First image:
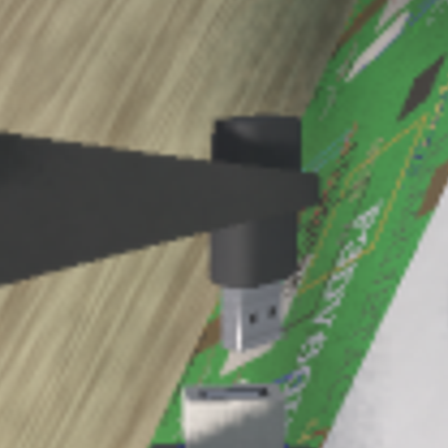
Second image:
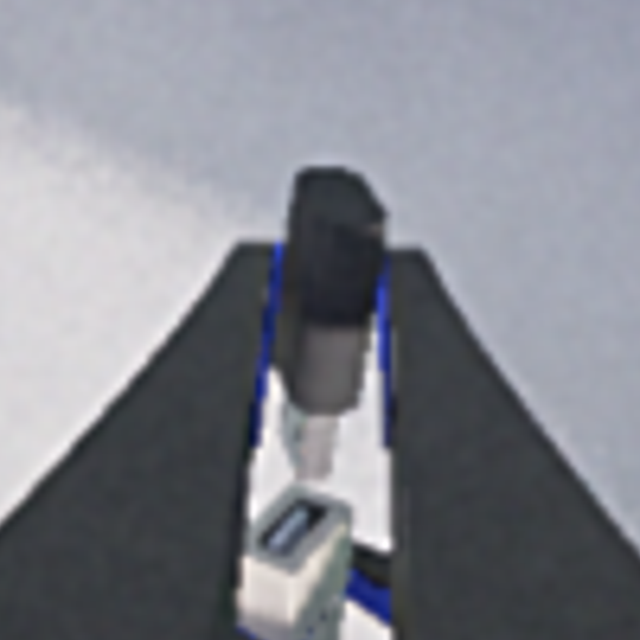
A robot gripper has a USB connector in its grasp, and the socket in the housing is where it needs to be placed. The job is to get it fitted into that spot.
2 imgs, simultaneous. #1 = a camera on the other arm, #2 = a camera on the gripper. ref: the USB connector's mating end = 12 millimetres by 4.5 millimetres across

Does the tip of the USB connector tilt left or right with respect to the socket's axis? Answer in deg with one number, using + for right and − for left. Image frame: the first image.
-1
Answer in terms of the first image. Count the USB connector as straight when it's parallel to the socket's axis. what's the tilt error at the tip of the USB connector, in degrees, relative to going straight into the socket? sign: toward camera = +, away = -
-3°
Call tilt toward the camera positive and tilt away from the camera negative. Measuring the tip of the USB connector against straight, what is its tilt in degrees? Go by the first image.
-3°
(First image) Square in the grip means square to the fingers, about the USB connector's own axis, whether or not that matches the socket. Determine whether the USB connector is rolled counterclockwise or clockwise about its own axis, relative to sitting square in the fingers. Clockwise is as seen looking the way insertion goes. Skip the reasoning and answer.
counterclockwise
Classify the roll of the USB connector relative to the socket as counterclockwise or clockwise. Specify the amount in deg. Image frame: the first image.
counterclockwise, 43°
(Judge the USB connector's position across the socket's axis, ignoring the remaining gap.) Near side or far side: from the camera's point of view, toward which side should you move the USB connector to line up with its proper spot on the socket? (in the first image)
Near side
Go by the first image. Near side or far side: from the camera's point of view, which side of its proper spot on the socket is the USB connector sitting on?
Far side
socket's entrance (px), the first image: (233, 392)
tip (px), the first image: (252, 343)
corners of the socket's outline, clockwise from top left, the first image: (198, 389), (266, 387), (270, 395), (200, 398)
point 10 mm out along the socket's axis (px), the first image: (234, 339)
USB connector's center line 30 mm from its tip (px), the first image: (256, 174)
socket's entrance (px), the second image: (293, 526)
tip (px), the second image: (302, 456)
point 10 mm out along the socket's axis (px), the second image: (298, 464)
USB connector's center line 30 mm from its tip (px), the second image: (331, 259)
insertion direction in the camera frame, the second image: [-0.07, 0.91, 0.40]
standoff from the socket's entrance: 9 mm
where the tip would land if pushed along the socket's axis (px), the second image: (297, 510)
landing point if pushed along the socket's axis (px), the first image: (251, 390)
